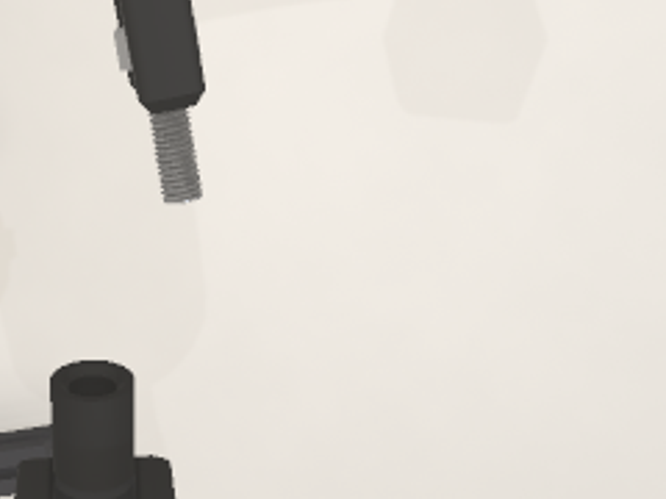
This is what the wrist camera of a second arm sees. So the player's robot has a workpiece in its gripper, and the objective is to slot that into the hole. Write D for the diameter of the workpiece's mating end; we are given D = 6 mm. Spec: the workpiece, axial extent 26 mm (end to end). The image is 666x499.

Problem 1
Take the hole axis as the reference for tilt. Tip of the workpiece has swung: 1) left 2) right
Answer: 2
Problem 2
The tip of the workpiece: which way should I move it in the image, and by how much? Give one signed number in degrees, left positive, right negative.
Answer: 9.8°
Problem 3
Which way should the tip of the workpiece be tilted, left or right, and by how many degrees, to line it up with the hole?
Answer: Left, 9.8 degrees
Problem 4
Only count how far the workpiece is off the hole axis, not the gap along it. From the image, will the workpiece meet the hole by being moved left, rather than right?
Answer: Yes
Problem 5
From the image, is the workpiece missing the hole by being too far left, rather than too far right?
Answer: No
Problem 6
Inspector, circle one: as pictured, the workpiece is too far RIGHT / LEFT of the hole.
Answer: Right
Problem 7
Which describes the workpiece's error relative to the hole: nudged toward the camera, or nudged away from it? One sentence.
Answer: It's nudged away from the camera.
